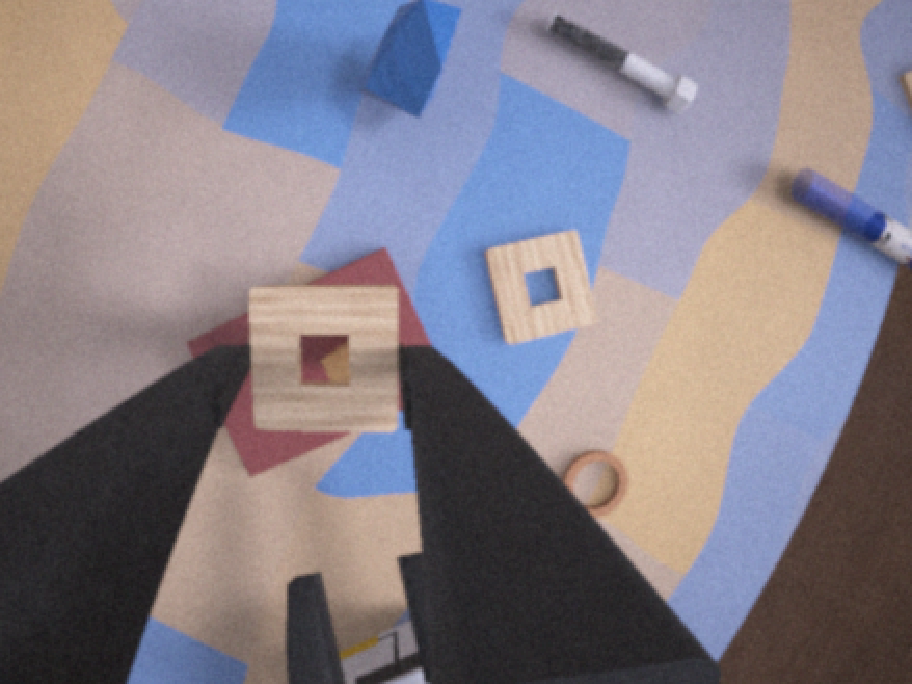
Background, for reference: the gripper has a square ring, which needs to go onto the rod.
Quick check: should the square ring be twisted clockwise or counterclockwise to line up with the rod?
counterclockwise

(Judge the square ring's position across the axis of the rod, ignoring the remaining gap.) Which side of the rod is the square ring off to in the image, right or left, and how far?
Left, 4.5 mm

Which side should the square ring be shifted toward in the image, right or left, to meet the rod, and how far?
Right, 4.5 mm

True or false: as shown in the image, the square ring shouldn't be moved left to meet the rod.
True

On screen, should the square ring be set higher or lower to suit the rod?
lower

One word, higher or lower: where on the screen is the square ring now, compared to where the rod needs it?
higher

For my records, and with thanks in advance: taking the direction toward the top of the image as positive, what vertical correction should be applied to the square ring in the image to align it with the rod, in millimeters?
-4.8 mm
